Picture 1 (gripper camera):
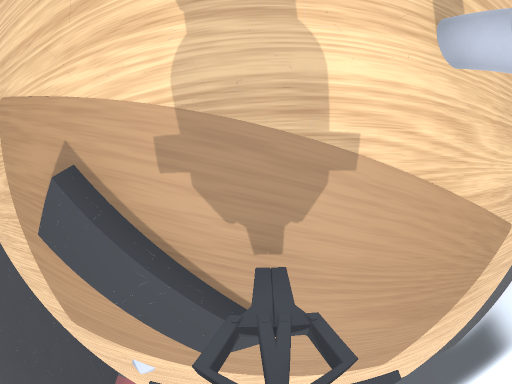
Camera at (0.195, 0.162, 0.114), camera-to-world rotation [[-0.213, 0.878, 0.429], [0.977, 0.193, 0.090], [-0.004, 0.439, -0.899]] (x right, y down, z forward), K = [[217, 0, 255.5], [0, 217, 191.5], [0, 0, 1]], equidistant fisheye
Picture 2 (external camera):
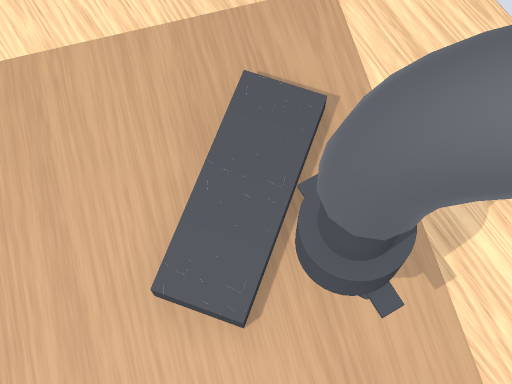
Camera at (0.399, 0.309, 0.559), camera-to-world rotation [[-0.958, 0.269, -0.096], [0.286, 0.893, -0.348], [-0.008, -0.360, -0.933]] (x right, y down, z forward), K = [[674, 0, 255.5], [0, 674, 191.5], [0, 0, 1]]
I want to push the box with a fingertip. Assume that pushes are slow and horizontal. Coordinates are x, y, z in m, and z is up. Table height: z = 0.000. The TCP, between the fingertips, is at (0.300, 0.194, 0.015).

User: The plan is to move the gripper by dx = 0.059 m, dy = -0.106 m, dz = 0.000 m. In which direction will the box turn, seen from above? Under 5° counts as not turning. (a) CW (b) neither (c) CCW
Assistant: b

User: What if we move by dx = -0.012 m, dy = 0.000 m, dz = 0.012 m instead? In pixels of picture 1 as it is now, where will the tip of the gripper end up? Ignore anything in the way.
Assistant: (276, 275)

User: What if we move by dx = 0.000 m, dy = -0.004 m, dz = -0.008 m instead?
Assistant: (264, 264)
